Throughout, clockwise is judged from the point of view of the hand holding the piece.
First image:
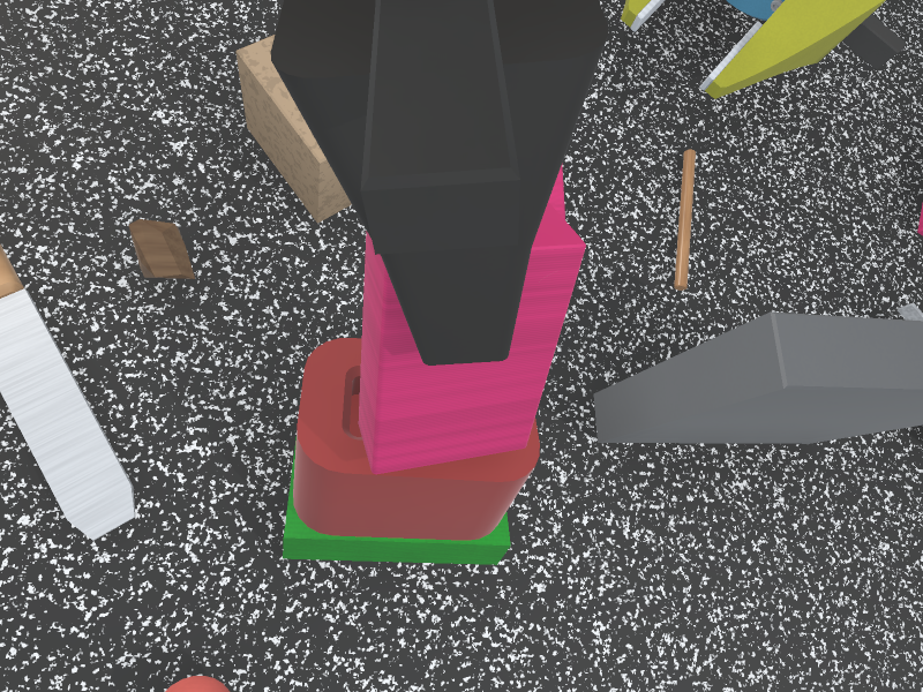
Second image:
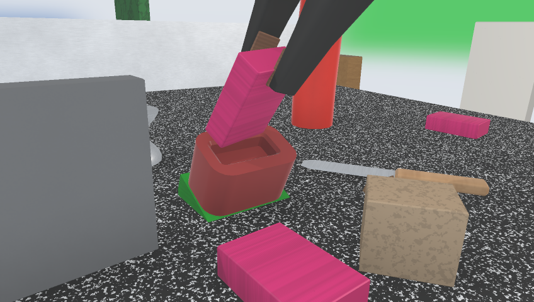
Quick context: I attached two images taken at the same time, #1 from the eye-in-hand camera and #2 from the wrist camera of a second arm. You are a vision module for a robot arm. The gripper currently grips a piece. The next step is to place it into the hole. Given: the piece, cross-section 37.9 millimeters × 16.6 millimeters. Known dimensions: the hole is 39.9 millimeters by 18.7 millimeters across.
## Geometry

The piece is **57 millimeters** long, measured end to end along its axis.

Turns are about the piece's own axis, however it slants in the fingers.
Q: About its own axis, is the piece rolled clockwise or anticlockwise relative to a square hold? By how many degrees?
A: 14° anticlockwise
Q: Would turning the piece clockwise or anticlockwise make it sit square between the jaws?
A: Clockwise
